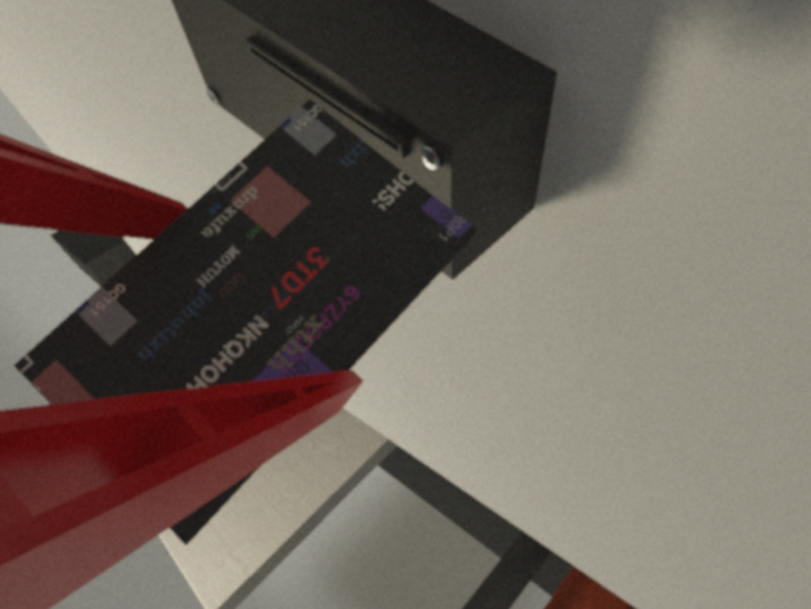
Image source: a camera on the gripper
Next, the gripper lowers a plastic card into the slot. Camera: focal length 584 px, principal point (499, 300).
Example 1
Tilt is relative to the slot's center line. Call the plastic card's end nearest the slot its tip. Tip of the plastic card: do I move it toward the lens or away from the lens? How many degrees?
Away from the lens, 11°
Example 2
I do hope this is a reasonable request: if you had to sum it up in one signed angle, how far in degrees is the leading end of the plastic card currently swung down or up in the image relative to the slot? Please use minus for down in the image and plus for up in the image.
+10°
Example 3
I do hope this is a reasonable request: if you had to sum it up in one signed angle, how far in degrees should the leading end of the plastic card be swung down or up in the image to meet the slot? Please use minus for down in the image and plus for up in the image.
-10°
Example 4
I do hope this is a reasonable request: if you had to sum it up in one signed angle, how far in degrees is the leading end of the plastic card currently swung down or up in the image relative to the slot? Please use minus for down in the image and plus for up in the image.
+10°
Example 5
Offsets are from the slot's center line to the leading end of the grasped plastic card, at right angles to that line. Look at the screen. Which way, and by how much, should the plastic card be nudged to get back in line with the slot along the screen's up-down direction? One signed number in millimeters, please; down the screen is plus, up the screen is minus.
-21.3 mm
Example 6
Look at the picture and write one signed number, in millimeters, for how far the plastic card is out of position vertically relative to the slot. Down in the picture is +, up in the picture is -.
+21.3 mm
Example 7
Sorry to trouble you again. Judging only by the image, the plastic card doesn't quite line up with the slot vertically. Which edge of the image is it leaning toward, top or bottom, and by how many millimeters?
Bottom, 21.3 mm
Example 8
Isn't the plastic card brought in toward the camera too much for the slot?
Yes
